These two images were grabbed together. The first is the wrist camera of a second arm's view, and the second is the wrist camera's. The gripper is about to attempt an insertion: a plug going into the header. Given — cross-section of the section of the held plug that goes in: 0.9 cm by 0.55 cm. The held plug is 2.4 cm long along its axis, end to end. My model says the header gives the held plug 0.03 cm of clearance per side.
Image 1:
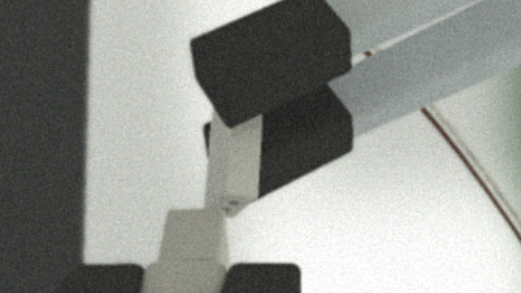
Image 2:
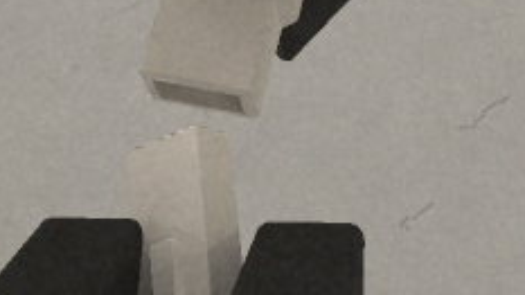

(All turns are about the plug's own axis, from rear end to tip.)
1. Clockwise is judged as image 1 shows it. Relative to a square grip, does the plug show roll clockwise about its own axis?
yes

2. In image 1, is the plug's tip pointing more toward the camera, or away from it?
toward
